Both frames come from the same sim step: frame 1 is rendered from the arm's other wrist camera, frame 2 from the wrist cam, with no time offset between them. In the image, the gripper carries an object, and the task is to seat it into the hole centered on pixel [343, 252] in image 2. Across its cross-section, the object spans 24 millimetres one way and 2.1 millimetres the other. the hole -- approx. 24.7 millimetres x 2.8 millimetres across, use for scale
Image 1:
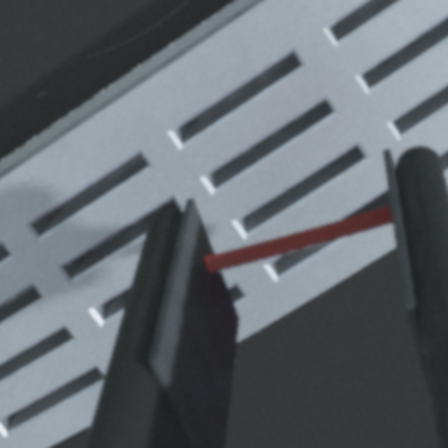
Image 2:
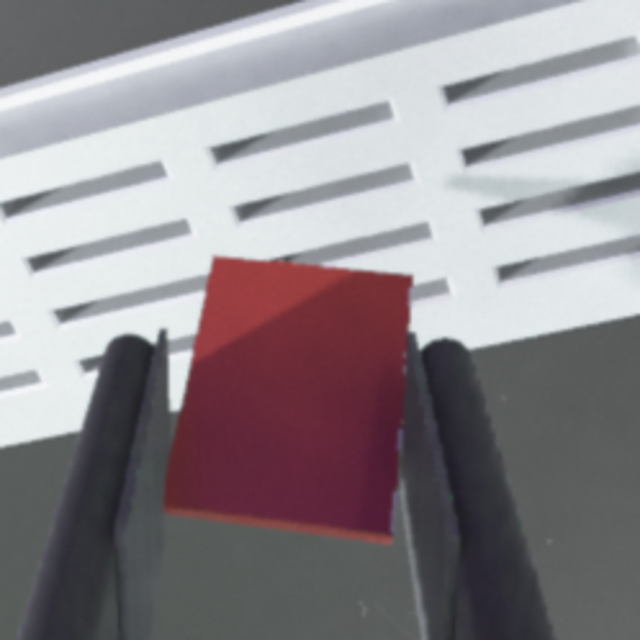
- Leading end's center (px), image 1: [307, 241]
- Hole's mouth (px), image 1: [268, 145]
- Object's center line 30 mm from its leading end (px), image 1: [302, 239]
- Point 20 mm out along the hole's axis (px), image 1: [262, 180]
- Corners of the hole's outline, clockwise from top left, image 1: [204, 177], [325, 99], [334, 112], [213, 191]
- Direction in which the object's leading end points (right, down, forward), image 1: [0.07, 0.23, 0.97]
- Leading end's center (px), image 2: [312, 268]
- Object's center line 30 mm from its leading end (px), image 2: [277, 506]
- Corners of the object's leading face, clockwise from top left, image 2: [212, 253], [414, 273], [413, 283], [214, 263]
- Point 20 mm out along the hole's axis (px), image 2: [342, 344]
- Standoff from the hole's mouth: 19.8 mm
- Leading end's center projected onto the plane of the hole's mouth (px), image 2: [317, 182]
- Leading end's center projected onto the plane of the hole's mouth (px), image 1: [308, 201]
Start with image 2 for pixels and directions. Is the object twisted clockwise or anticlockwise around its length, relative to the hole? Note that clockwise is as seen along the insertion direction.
Clockwise
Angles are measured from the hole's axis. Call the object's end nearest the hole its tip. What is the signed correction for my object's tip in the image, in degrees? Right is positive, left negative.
-5°
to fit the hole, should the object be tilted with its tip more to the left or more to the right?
left
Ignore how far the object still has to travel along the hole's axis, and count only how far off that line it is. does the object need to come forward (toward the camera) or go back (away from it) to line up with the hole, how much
back, 11.1 mm
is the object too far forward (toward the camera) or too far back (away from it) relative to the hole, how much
too far forward, 11.1 mm
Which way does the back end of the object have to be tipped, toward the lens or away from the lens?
Toward the lens
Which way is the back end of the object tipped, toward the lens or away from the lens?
Away from the lens
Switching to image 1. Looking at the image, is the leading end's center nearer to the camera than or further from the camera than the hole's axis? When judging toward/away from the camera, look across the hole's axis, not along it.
Further
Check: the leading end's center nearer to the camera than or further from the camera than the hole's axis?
Further
